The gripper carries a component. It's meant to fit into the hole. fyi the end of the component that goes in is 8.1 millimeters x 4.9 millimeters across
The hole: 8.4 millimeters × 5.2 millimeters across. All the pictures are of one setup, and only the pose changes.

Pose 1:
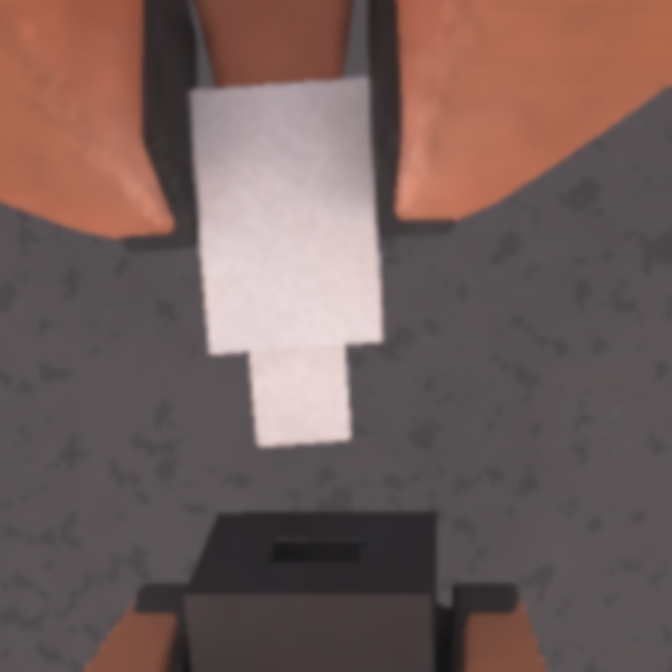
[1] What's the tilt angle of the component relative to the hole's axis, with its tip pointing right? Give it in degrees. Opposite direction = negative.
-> 2

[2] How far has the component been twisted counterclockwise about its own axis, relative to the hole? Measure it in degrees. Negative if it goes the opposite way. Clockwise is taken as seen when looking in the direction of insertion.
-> 6

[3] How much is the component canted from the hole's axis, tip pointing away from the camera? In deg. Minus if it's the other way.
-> -3

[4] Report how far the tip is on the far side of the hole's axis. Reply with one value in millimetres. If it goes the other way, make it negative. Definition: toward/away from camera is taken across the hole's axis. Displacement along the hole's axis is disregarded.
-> -4
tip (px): (304, 435)
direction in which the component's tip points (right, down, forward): [0.03, 0.90, 0.43]

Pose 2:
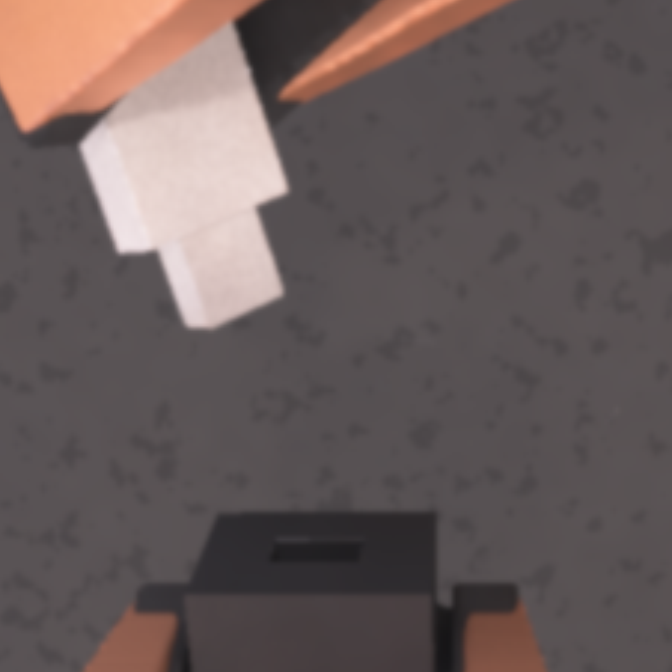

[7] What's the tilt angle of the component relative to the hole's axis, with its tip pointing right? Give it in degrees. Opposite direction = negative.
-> 16

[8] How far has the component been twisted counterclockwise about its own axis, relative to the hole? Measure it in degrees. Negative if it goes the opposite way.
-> 39

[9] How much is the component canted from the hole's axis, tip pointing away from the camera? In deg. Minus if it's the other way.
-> -3

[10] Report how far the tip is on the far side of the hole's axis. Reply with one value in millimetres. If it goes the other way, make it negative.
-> 5
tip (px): (235, 310)
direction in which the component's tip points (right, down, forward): [0.28, 0.84, 0.46]

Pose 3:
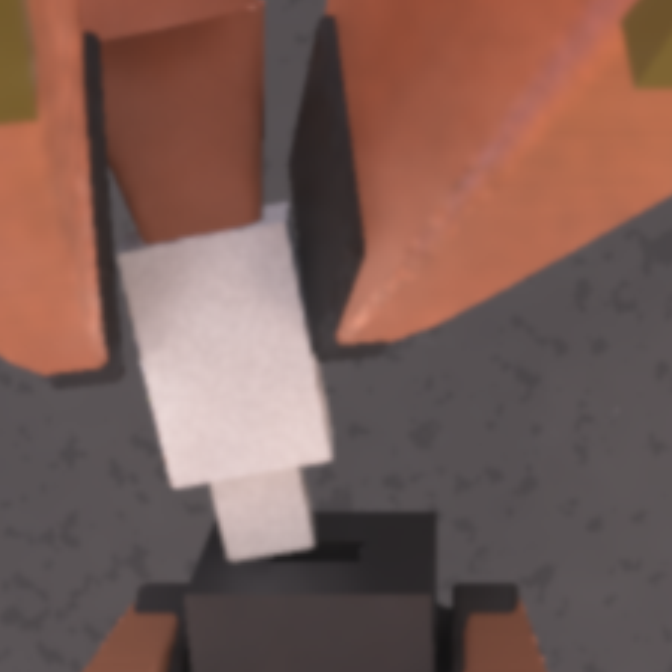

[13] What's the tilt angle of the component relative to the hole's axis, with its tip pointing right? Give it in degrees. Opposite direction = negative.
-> 8

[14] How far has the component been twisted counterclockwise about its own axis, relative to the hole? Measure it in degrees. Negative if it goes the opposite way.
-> 5

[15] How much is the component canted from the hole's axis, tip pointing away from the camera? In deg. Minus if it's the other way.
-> 2
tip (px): (272, 542)
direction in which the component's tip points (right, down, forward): [0.13, 0.84, 0.53]

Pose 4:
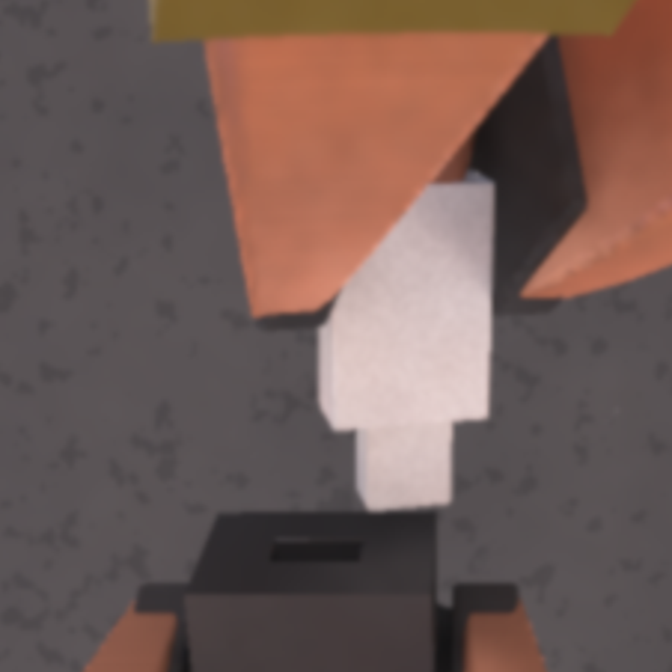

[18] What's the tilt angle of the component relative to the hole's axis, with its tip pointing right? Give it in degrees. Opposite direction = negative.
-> -1

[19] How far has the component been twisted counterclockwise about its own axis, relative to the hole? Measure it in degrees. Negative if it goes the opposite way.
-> 16

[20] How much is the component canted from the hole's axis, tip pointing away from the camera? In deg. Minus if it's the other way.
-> 0

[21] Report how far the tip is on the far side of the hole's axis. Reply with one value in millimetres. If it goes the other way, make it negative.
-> 5
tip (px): (403, 497)
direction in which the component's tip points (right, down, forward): [-0.02, 0.88, 0.48]

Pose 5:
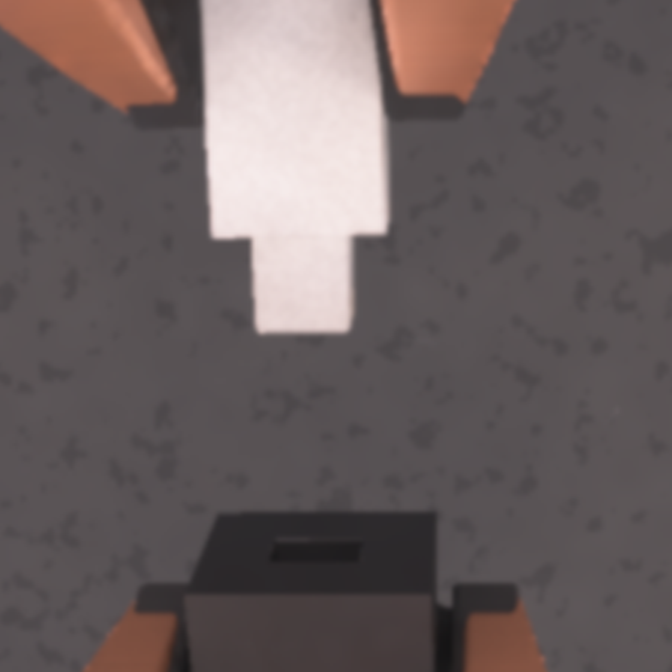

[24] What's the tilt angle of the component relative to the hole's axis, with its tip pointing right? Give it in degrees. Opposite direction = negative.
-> 0

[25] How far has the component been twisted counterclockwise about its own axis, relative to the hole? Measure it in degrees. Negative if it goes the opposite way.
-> 0

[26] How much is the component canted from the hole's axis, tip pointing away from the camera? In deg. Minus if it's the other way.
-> 0

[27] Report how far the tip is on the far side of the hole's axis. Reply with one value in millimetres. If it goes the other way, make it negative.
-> 0
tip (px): (306, 324)
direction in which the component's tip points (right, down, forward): [0.00, 0.88, 0.48]

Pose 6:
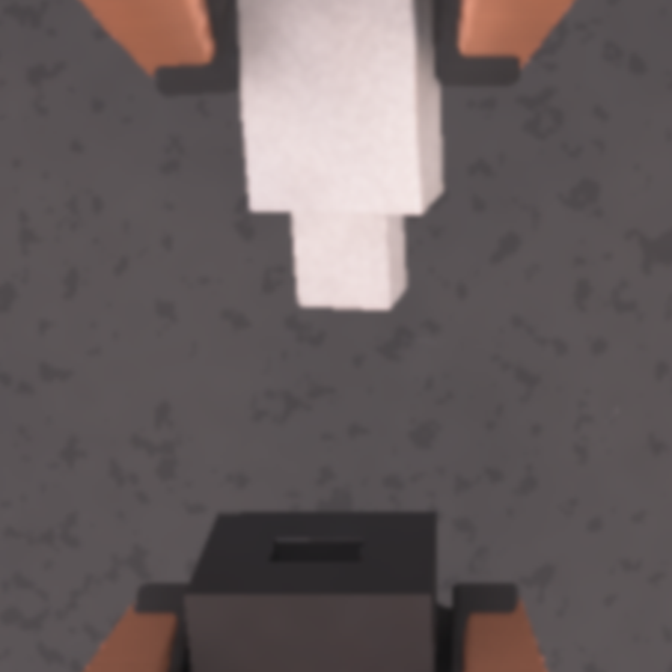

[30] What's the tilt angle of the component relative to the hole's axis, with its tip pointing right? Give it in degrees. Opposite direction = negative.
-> 2

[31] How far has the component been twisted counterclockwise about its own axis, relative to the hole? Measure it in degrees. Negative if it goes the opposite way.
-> -13

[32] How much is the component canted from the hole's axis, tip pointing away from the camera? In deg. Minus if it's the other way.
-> 6

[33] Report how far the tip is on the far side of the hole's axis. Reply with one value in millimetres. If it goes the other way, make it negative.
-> -3
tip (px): (352, 298)
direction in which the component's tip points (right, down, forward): [0.02, 0.83, 0.56]

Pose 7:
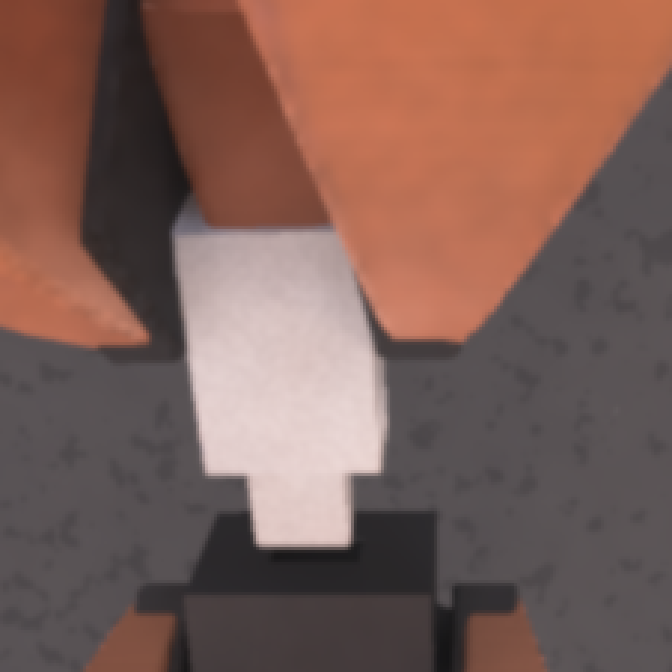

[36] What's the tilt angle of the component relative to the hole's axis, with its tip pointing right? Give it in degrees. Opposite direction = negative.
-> 2

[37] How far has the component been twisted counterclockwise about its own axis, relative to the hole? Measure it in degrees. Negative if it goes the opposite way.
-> -1

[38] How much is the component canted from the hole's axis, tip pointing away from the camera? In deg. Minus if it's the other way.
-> 15

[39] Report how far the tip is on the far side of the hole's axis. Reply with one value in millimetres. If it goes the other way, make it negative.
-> -7
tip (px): (305, 529)
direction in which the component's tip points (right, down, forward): [0.01, 0.72, 0.69]

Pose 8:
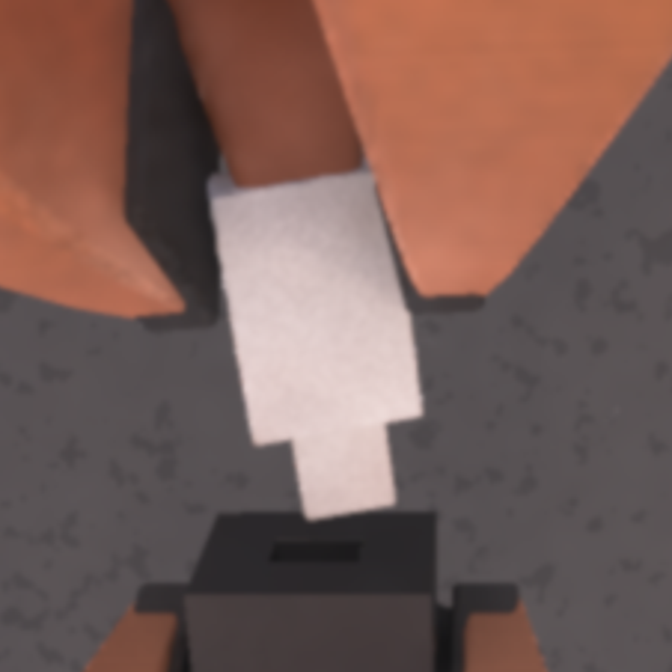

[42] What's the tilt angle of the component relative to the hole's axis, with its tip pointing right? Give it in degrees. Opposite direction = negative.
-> 6

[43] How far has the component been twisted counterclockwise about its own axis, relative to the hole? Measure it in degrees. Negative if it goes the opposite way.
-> 11

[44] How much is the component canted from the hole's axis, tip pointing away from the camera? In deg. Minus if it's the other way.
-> 7

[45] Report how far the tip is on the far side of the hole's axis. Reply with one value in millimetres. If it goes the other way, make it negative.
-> -3
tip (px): (348, 499)
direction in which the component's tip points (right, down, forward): [0.09, 0.81, 0.58]
